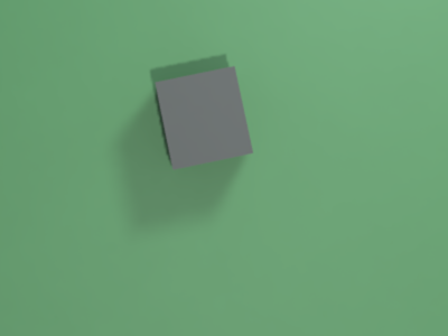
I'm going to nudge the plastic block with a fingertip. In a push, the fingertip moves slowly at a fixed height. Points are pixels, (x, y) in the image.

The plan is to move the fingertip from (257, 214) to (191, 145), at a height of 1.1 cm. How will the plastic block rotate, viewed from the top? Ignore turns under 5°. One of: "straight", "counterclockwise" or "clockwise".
clockwise
